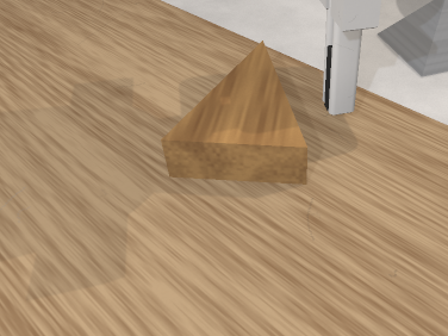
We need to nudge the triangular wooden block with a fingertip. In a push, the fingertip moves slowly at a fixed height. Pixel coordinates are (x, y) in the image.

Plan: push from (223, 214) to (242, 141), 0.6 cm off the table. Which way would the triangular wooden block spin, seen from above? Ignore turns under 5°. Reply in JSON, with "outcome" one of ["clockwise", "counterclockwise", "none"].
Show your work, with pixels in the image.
In the image, it goes mostly up.
The center of mass is at (247, 119). Projected to the push's height, it's at (247, 127).
The push's line passes through the center of mass.
Pushing up, through the center of mass, slides it with almost no turn.
Answer: {"outcome": "none"}
